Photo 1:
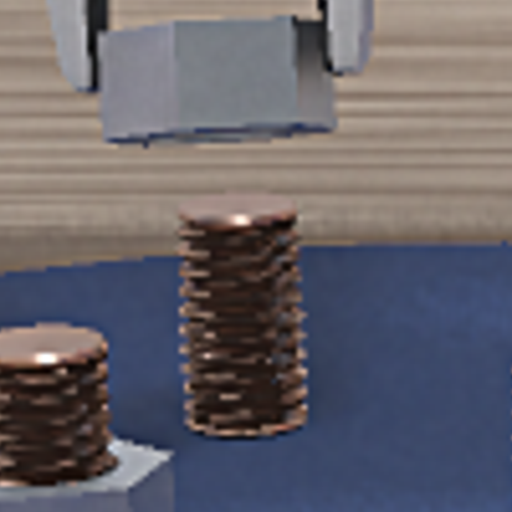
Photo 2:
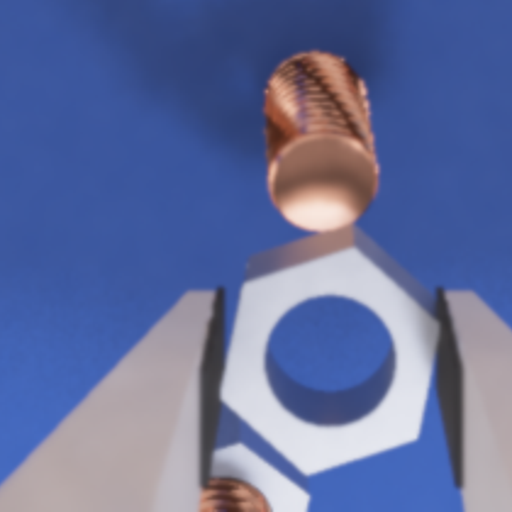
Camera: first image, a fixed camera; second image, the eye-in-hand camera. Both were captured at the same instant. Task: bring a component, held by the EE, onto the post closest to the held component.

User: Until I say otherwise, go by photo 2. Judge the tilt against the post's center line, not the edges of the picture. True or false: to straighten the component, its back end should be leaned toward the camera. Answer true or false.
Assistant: false
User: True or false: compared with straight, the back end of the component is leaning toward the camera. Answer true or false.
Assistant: true
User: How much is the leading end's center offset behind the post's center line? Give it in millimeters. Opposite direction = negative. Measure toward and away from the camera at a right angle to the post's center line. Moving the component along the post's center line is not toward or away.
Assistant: 11
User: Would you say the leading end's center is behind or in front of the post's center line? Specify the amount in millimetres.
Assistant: 11 mm behind
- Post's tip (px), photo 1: [236, 205]
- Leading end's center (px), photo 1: [220, 137]
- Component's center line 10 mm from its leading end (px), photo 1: [213, 29]
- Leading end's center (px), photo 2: [329, 327]
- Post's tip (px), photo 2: [323, 183]
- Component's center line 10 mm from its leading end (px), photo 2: [330, 360]
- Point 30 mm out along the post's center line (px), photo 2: [341, 348]
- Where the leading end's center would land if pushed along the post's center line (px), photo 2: [325, 279]
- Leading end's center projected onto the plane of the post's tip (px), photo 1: [224, 233]
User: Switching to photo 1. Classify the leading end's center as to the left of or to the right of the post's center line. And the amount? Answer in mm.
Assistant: 1 mm left
